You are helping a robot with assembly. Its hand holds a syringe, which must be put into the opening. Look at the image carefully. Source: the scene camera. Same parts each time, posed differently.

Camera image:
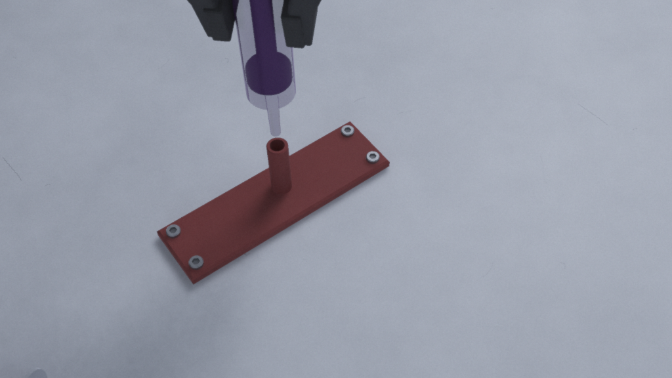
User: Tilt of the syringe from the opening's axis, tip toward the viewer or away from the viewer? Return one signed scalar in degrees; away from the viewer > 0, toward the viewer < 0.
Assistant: 0
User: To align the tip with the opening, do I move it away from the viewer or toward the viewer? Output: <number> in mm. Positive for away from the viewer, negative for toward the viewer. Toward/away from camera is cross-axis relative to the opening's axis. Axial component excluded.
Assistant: 0.0
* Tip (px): (275, 132)
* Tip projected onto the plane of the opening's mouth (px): (277, 145)
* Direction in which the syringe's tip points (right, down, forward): [0.01, 0.58, 0.81]

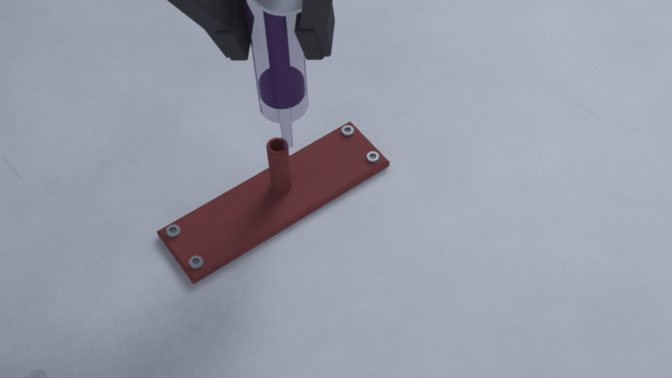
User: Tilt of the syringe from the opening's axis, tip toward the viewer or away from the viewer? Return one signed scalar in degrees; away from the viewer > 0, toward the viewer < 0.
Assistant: 0
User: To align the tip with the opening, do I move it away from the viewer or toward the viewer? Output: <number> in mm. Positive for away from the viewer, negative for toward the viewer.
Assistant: +1.6
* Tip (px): (287, 144)
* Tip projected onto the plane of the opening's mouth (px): (288, 147)
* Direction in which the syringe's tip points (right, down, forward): [0.02, 0.58, 0.81]

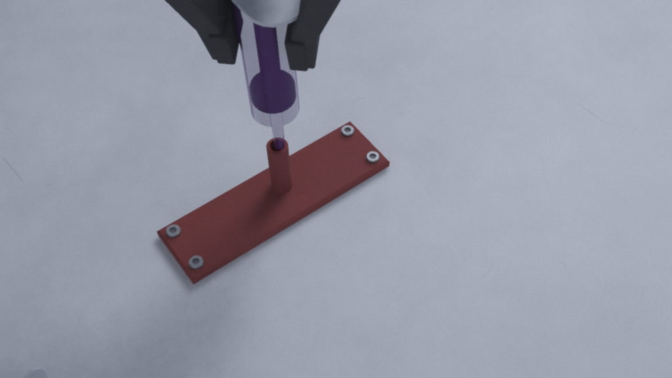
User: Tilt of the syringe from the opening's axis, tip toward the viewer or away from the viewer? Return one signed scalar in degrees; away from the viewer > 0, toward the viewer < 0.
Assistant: +2
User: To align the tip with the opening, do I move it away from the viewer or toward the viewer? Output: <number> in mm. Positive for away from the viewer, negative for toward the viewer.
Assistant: +0.6
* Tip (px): (279, 145)
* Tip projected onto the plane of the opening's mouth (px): (279, 146)
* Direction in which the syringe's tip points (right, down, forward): [0.02, 0.55, 0.83]

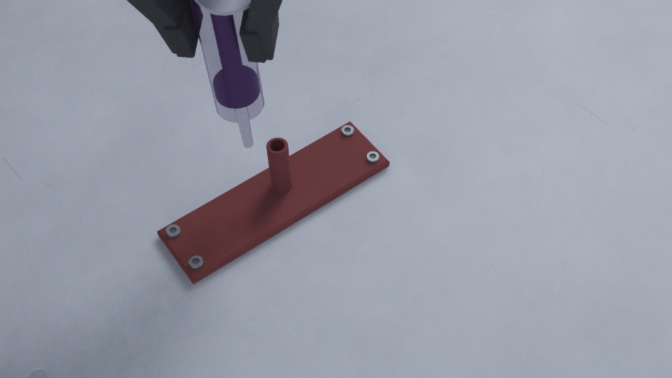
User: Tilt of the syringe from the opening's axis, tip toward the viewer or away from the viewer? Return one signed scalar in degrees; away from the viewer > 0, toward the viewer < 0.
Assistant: 0
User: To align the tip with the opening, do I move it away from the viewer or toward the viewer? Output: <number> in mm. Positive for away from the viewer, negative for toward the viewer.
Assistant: -2.4
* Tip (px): (248, 144)
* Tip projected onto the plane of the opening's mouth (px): (248, 144)
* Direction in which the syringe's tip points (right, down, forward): [0.04, 0.58, 0.81]
